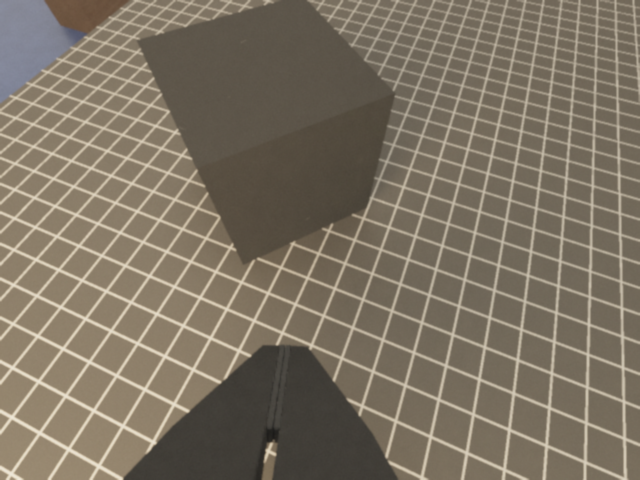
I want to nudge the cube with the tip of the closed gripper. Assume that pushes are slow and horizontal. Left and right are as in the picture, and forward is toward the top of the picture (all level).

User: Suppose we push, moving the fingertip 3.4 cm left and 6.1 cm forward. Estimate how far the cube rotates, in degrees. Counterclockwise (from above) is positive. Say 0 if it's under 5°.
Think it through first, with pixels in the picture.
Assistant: The push goes from (285, 351) to (206, 189).
In the picture, it goes mostly up.
The center of mass is at (270, 137). Projected to the push's height, it's at (273, 154).
The push's line passes left of the center of mass.
Pushing up, left of the center of mass, turns it clockwise.
Answer: -26

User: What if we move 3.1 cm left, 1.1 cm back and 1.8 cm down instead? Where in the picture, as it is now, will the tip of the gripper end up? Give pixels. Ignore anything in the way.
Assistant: (196, 394)

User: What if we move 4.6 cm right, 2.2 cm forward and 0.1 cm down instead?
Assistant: (423, 284)
